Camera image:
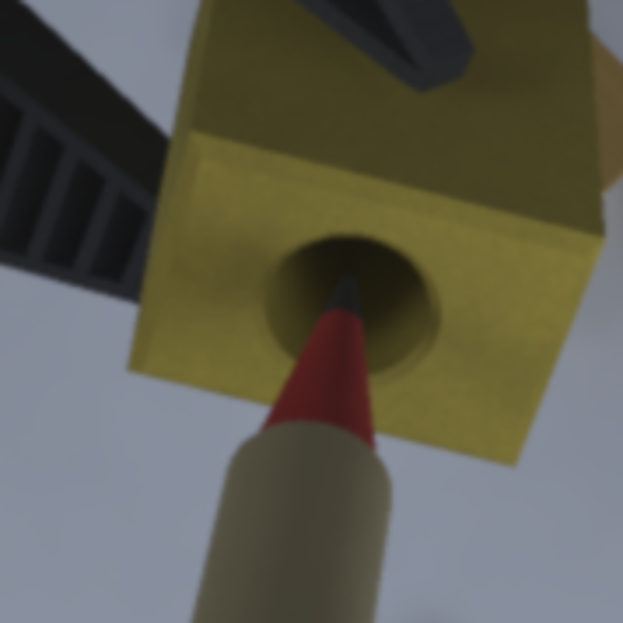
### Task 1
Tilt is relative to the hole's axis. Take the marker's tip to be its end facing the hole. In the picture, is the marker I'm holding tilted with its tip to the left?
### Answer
No
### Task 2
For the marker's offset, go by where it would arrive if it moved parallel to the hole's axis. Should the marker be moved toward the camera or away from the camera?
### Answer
away from the camera
